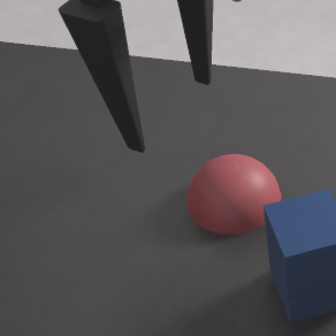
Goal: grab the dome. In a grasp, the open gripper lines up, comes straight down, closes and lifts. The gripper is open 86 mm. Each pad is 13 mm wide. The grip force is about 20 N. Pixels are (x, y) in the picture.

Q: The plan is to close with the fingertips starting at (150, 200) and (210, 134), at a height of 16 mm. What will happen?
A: The fingers miss it, and close on air.
